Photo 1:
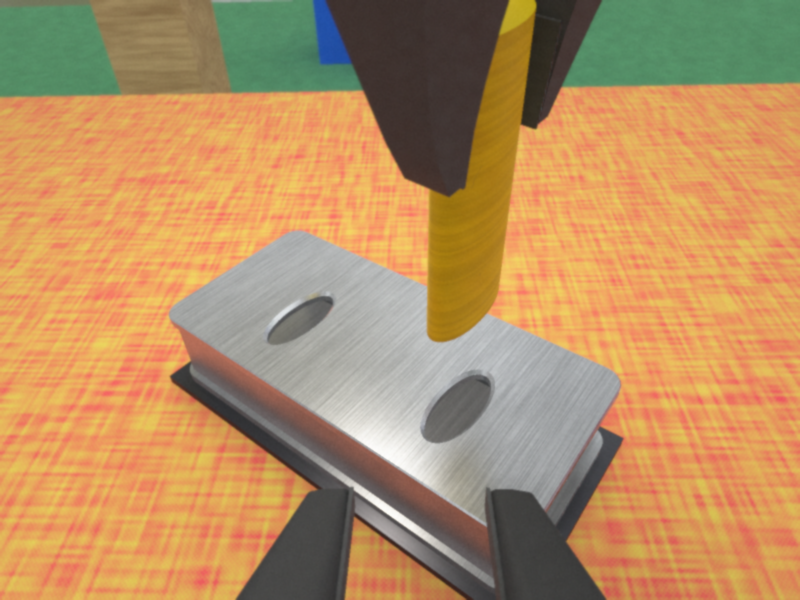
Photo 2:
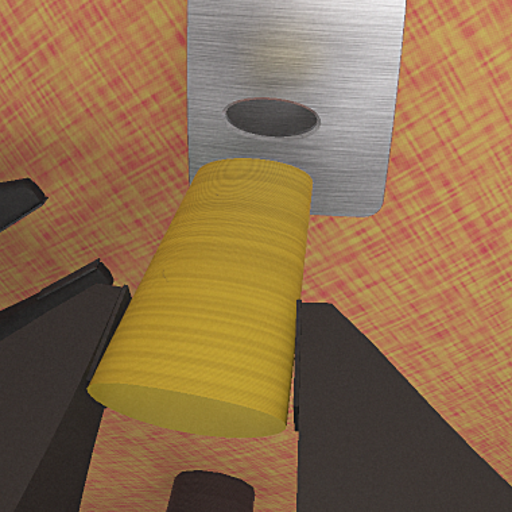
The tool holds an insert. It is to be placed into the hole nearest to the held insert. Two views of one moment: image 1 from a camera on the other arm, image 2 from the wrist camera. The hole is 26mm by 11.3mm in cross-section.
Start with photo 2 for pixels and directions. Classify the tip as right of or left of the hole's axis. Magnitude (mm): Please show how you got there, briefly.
Tip at [253, 179], hole at [270, 119]
Gap along the axis ≈ 33.8 mm
Pushed straight in, it lands at [269, 119]
Its miss has a component of 0.9 px left
Scale that way ≈ 3.6 px/mm
Offset = 0.9 / 3.6 = 0.2 mm
Answer: 0.2 mm left

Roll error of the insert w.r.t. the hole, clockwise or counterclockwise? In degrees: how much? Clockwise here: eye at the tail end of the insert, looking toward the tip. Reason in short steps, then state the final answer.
Across its tip, its midline runs from [198, 175] to [311, 182]
Matched to the hole, that would run from [197, 172] to [311, 185]
So it's rolled about 3° counterclockwise
Answer: 3° counterclockwise

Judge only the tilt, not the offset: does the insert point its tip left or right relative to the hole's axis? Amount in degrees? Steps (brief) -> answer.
Tip at [253, 179]
50 mm back along its center line: [197, 362]
If it were straight, that would be at [207, 356]
The difference has a component of 8.5 px left
At about 7.58 px/mm, that's 8.5 / 7.58 = 1.1 mm
Its tail end leans asin(1.1 / 50) = 1° that way, so its tip points right
Answer: 1° right

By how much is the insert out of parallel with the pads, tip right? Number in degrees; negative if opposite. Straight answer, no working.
3

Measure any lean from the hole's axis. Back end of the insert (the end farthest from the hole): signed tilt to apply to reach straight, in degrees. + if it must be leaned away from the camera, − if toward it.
-2°

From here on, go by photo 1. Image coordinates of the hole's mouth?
[458, 404]

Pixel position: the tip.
[464, 305]

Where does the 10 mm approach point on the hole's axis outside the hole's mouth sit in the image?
[460, 377]

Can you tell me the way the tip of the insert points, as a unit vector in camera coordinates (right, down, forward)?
[0.02, 0.73, 0.68]

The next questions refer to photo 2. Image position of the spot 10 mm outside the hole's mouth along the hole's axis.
[266, 134]

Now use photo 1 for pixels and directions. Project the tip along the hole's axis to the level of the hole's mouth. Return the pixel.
[458, 404]
